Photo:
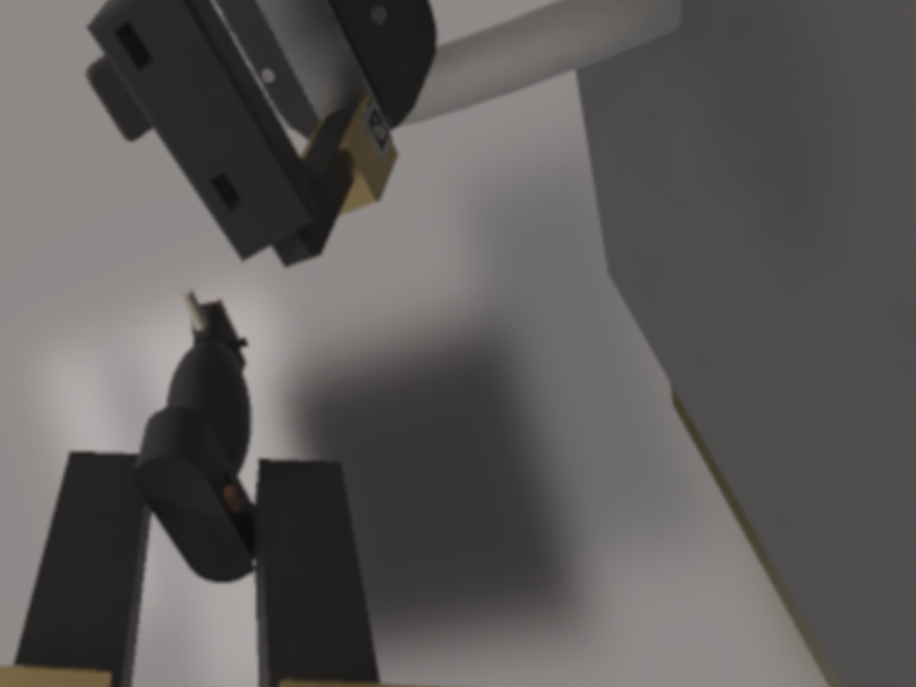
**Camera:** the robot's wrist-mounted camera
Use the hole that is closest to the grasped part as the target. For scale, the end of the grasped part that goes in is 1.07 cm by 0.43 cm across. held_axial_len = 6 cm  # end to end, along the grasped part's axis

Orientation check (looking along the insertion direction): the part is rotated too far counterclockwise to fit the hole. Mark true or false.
False
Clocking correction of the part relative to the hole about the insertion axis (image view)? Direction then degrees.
CCW 9 deg
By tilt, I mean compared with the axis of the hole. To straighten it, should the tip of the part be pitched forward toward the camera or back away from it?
The tip should be pitched back away from the camera.
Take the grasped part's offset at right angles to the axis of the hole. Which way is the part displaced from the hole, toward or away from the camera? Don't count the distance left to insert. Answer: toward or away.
away
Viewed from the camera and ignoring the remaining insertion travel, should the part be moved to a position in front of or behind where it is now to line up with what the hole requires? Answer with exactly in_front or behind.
in_front
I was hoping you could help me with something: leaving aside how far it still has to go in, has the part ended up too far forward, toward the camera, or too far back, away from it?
back
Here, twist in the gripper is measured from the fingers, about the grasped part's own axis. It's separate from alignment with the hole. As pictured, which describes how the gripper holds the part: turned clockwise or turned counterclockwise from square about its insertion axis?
It's held turned counterclockwise from square.
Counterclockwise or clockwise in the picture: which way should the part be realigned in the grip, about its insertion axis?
clockwise
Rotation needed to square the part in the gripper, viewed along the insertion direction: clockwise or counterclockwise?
Clockwise
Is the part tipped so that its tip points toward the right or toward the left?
Its tip points toward the right.
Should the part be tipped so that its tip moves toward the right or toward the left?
Its tip should move toward the left.
